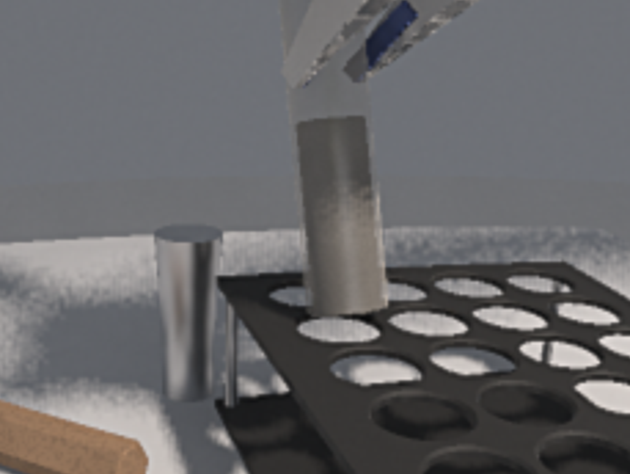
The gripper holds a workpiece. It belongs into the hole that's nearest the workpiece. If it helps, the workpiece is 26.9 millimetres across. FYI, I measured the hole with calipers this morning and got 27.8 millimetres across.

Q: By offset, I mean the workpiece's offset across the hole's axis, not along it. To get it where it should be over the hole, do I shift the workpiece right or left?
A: left

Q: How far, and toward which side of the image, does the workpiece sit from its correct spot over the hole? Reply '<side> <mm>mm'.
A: right 3mm

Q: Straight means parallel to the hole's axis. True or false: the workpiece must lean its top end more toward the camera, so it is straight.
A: True

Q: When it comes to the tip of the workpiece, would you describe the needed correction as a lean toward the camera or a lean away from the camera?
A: Away

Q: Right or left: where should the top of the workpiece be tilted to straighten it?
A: right

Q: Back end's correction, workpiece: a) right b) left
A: a
